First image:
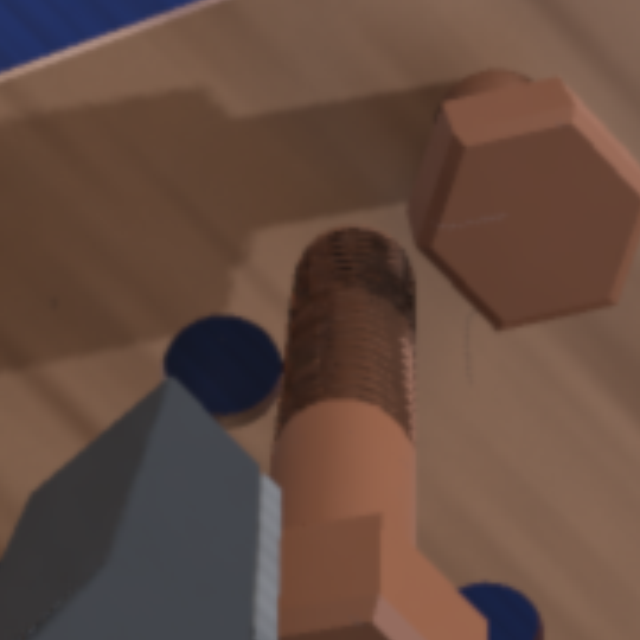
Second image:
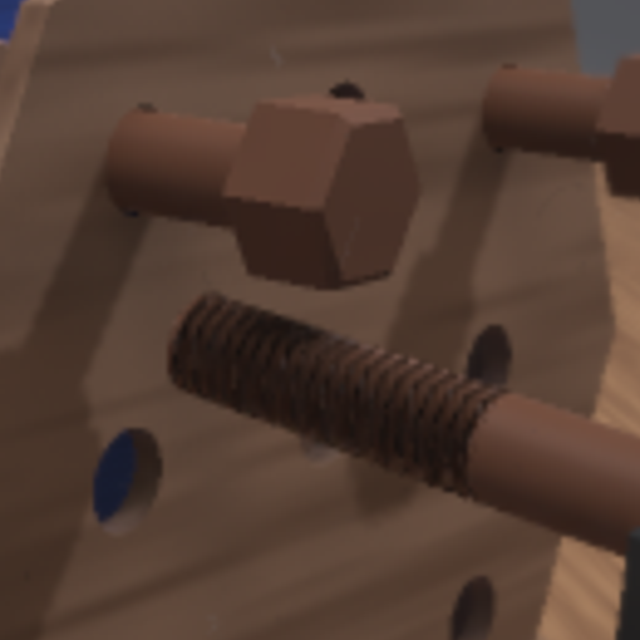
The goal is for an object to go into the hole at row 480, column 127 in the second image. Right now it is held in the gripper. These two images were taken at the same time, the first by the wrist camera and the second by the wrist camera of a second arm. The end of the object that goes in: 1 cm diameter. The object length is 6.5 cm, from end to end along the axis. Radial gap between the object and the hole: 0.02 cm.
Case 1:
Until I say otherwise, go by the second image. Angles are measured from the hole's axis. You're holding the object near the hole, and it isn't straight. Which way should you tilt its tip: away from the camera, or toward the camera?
away
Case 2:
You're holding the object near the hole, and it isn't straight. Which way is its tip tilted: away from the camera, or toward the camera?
toward
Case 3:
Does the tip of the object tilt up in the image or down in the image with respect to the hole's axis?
up
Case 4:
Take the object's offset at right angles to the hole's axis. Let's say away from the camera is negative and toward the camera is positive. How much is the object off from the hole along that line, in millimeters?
+5.8 mm
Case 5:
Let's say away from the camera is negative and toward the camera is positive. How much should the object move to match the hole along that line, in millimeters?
-5.8 mm
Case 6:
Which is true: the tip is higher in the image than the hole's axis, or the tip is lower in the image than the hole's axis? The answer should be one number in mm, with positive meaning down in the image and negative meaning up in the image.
-14.3
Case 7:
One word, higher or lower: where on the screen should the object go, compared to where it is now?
lower
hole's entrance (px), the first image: [222, 372]
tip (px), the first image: [354, 279]
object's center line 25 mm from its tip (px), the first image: [346, 416]
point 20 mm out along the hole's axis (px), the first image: [222, 466]
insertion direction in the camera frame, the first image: [-0.02, -0.20, 0.98]
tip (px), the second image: [197, 341]
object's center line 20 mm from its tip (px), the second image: [375, 405]
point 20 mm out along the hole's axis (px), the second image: [296, 528]
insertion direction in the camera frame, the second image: [-0.76, -0.12, 0.64]
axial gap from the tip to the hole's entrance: 8.4 mm
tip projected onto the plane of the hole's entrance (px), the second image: [128, 326]
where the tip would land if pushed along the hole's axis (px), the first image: [349, 247]
